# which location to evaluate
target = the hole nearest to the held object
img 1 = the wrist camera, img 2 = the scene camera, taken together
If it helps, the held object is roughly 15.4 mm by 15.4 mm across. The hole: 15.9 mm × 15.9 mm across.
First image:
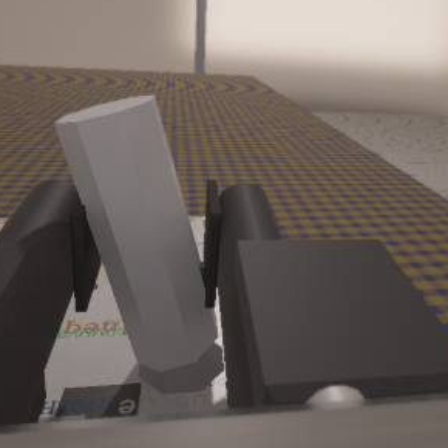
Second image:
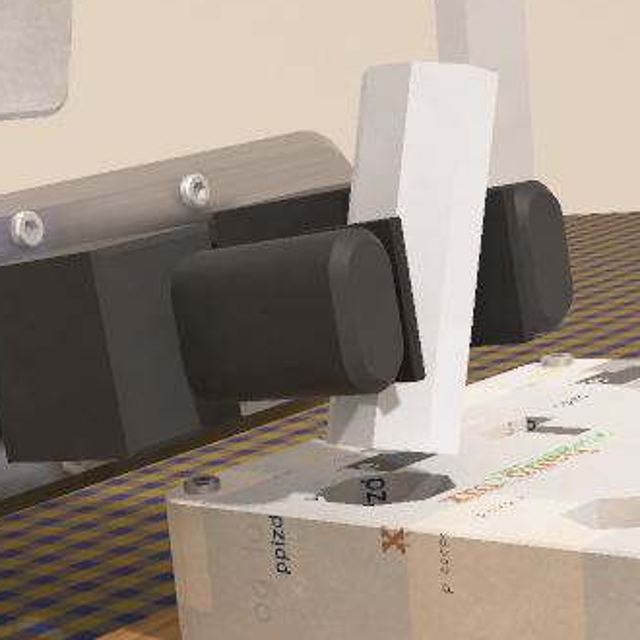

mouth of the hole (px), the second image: (387, 488)
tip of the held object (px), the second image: (390, 449)
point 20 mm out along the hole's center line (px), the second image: (374, 331)
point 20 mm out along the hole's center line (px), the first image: (184, 268)
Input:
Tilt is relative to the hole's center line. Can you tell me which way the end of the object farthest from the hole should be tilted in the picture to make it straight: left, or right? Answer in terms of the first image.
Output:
Right
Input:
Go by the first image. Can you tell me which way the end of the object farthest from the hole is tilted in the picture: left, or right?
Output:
Left
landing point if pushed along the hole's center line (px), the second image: (393, 487)
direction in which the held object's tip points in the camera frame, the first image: [0.21, 0.94, 0.26]
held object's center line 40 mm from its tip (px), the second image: (423, 124)
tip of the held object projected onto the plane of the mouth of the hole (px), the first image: (178, 359)
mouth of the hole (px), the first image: (182, 360)
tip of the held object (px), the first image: (178, 338)
